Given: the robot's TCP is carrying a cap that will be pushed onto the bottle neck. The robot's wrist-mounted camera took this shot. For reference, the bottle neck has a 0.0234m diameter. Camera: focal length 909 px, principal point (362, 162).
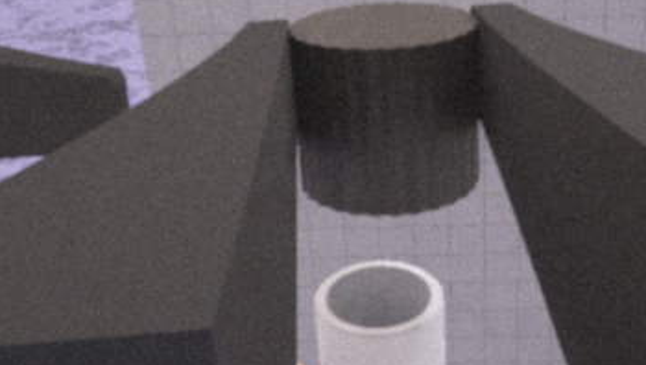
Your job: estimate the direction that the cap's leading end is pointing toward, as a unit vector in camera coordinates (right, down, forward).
[0.05, 0.92, 0.38]

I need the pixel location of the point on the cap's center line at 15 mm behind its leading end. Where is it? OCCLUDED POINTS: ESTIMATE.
(386, 93)

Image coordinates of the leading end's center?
(389, 177)

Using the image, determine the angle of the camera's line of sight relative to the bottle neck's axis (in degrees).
54.4

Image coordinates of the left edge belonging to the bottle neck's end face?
(316, 298)

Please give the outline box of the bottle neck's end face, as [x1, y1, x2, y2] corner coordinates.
[316, 261, 440, 334]

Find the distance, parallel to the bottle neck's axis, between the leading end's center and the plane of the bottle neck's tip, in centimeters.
2.4 cm

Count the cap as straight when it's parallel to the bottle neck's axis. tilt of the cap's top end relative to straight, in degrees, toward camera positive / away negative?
-4.8°

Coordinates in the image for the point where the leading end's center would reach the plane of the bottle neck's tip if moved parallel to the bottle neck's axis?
(395, 293)
